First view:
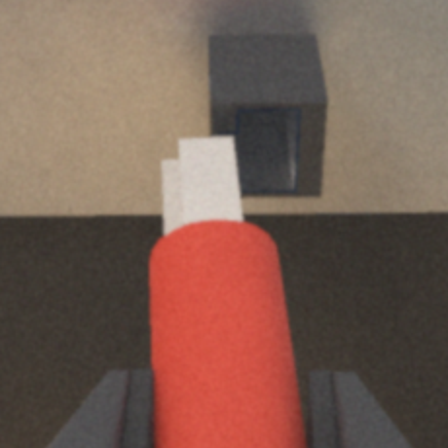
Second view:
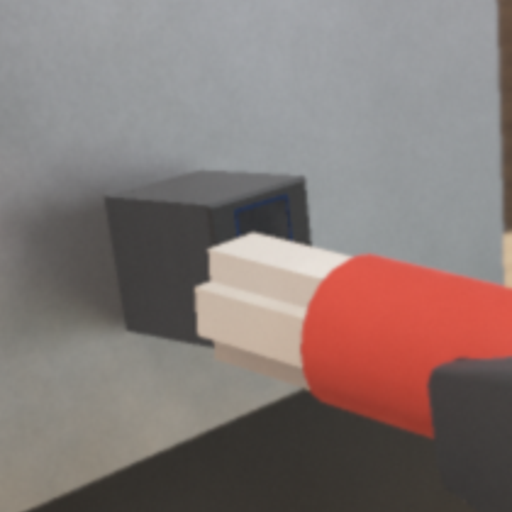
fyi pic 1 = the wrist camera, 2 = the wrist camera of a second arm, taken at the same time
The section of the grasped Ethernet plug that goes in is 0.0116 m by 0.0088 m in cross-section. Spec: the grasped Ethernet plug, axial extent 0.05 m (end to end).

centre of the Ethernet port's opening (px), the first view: (267, 151)
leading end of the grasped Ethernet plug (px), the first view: (206, 171)
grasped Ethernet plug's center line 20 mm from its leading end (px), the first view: (216, 292)
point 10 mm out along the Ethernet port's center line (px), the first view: (271, 199)
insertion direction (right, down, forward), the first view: [-0.01, -0.56, 0.83]
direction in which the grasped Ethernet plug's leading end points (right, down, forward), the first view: [-0.07, -0.65, 0.76]
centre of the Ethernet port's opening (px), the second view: (267, 262)
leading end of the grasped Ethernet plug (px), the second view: (232, 296)
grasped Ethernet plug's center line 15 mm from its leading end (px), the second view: (346, 328)
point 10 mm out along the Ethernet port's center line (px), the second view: (336, 271)
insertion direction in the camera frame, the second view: [-0.71, -0.25, 0.66]
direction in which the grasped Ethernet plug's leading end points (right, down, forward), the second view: [-0.75, -0.33, 0.57]
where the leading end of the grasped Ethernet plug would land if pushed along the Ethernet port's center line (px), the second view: (216, 293)
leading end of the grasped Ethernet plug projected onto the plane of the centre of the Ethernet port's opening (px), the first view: (205, 160)
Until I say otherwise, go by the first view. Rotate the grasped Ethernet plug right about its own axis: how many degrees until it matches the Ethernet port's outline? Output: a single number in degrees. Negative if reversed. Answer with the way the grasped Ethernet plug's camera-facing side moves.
0
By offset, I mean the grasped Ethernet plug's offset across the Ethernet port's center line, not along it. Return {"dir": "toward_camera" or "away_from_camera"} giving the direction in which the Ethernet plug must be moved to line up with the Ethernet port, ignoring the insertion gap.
{"dir": "toward_camera"}
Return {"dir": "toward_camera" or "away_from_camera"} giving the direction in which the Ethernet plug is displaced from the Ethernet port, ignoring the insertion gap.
{"dir": "away_from_camera"}
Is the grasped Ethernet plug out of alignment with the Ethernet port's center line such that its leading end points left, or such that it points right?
left
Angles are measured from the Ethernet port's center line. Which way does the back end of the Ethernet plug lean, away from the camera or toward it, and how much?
Away from the camera, 7 degrees.
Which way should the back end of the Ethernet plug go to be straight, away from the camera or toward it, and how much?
Toward the camera, 7 degrees.
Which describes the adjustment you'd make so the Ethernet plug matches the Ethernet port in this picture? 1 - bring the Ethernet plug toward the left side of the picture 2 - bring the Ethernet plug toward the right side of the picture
2
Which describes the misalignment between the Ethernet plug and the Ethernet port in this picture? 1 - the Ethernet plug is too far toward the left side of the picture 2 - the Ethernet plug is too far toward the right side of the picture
1
